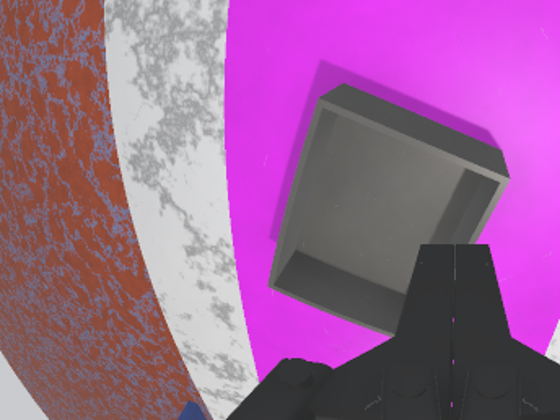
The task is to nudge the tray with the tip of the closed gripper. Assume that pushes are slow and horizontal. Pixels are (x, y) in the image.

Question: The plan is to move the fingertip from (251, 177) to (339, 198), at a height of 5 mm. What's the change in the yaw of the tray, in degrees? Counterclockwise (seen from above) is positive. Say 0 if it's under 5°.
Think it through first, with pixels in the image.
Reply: In the image, it goes mostly right.
The center of mass is at (380, 217). Projected to the push's height, it's at (384, 208).
The push's line passes through the center of mass.
Pushing right, through the center of mass, slides it with almost no turn.
Answer: 0
